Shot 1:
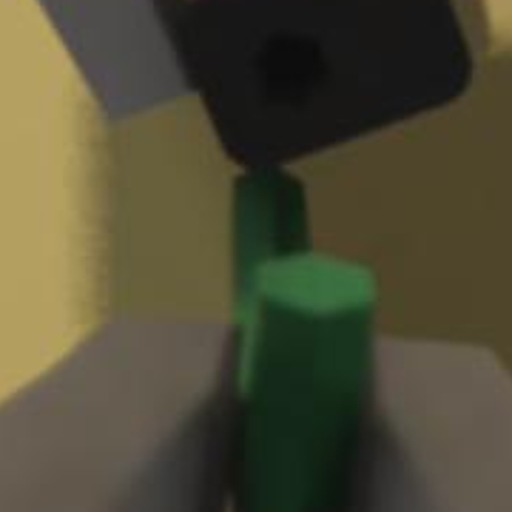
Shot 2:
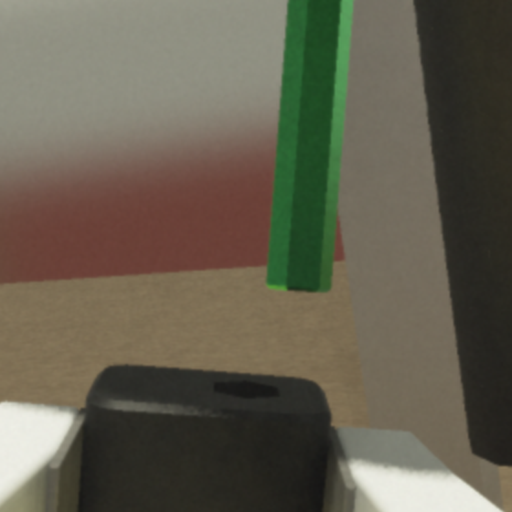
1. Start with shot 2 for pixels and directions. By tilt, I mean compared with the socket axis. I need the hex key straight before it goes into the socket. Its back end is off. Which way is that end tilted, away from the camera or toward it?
Away from the camera.
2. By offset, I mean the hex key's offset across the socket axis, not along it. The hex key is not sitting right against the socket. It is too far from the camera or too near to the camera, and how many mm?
Too far from the camera, by 8.5 mm.
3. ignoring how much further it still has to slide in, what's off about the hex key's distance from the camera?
it's too far
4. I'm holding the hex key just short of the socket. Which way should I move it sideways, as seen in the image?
Left.
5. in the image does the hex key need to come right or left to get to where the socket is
left
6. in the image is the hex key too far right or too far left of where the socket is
too far right
